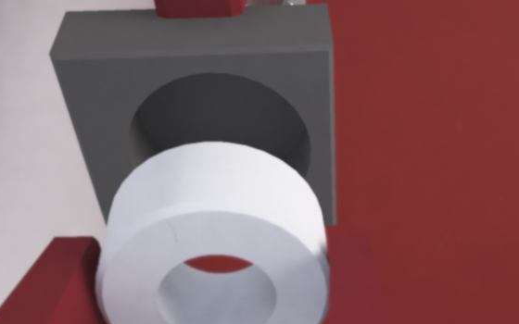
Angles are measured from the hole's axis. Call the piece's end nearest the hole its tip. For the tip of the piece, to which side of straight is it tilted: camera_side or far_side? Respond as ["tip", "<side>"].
["tip", "far_side"]
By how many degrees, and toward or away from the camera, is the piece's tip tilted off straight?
5.4 degrees, away from the camera.
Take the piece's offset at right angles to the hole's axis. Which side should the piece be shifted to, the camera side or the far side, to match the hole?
The far side, 9 mm.
